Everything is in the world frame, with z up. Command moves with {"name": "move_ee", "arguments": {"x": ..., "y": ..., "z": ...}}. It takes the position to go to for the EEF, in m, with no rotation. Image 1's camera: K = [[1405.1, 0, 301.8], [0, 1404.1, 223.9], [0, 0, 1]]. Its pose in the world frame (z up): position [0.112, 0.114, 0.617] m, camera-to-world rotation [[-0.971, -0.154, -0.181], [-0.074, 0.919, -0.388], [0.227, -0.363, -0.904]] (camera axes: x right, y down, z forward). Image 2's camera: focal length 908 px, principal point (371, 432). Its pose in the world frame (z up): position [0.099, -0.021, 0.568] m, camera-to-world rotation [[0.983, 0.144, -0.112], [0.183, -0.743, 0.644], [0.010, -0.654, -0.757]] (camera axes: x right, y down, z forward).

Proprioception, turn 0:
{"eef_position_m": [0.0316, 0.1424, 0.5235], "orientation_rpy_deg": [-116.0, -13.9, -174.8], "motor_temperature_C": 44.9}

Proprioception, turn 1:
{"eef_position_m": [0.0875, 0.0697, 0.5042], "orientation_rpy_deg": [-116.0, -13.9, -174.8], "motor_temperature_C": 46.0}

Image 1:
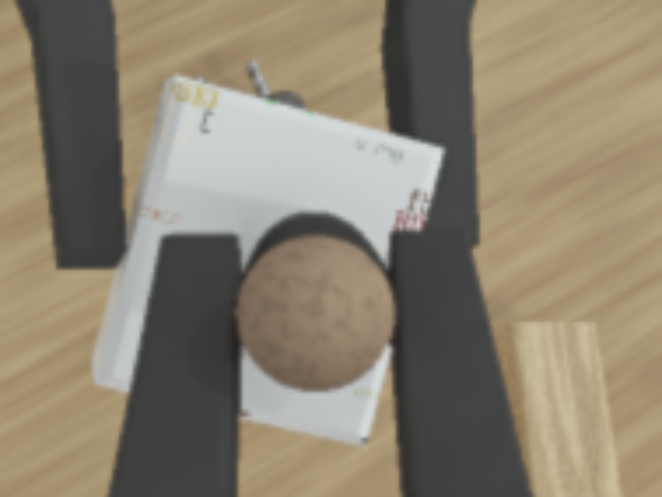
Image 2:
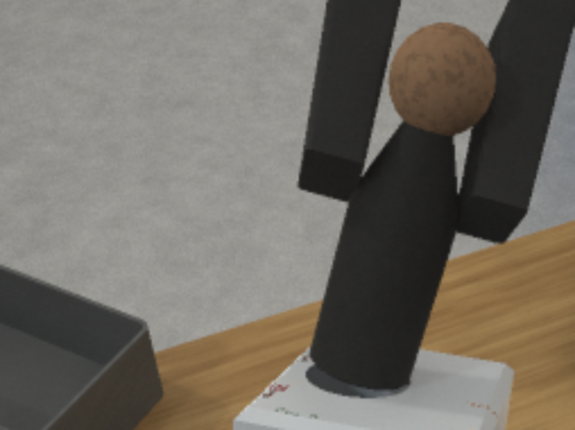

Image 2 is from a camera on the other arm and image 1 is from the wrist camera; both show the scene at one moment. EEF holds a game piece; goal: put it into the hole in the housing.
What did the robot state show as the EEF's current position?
[0.0875, 0.0697, 0.5042]
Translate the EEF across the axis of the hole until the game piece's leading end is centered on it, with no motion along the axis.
{"name": "move_ee", "arguments": {"x": 0.0875, "y": 0.0698, "z": 0.5042}}
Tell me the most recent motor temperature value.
46.0 C
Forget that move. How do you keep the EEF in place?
{"name": "move_ee", "arguments": {"x": 0.0875, "y": 0.0697, "z": 0.5042}}
